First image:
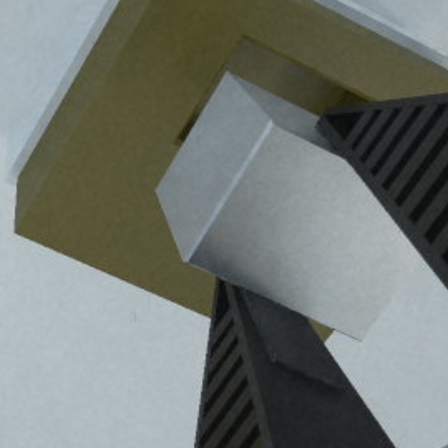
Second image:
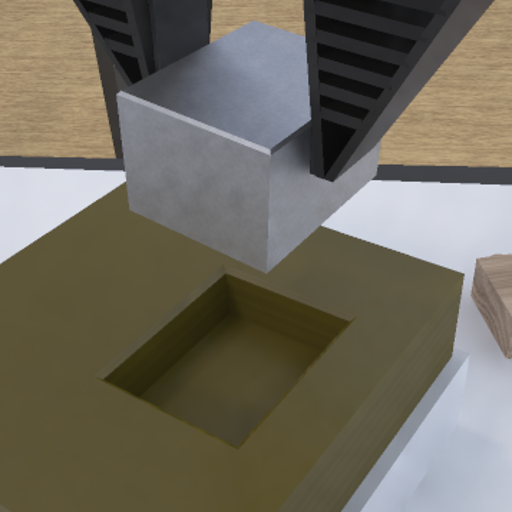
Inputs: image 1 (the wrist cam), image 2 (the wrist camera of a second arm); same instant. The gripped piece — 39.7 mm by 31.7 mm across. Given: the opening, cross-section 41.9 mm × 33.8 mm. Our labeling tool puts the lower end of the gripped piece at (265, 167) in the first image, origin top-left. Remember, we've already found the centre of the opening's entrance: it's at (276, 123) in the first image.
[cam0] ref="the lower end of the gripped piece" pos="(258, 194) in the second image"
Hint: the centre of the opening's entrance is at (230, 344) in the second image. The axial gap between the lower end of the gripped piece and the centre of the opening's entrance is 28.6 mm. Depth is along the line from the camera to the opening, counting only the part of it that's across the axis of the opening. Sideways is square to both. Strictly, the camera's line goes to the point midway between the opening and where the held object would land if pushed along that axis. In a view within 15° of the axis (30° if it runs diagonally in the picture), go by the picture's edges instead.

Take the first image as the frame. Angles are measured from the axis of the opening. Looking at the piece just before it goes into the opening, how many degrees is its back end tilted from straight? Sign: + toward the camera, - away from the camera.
+2.6°
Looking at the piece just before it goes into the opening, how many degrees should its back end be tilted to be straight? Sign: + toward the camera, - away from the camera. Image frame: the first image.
-2.6°
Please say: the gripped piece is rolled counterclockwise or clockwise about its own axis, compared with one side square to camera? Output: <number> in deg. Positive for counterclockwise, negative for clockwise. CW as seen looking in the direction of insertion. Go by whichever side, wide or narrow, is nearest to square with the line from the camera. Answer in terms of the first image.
25.1
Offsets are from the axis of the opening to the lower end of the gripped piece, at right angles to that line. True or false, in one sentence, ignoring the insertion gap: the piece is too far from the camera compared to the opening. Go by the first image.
False, it is not too far from the camera.
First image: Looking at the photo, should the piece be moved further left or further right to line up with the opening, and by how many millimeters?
Further right, 8.1 mm
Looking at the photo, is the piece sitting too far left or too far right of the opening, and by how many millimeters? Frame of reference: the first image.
Too far left, 8.1 mm
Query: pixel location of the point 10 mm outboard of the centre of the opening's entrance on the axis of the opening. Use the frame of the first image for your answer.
(291, 143)
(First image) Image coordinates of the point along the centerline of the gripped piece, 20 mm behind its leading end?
(307, 221)
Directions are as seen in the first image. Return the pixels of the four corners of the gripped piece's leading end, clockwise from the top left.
(226, 73), (374, 146), (302, 255), (158, 187)
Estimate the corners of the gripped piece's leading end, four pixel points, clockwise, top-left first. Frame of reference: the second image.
(134, 211), (251, 131), (372, 177), (265, 273)
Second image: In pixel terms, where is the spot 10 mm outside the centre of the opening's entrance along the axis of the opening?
(226, 308)
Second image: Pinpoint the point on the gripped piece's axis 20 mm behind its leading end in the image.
(260, 101)
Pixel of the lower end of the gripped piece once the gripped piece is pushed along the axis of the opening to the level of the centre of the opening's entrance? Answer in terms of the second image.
(264, 304)
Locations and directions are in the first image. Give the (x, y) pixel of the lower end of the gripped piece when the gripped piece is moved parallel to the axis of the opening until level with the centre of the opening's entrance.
(228, 105)
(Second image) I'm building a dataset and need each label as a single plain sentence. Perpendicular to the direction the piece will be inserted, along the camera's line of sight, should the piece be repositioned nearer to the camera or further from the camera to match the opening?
It should be repositioned nearer to the camera.
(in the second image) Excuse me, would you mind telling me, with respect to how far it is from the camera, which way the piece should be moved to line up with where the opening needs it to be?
Nearer the camera
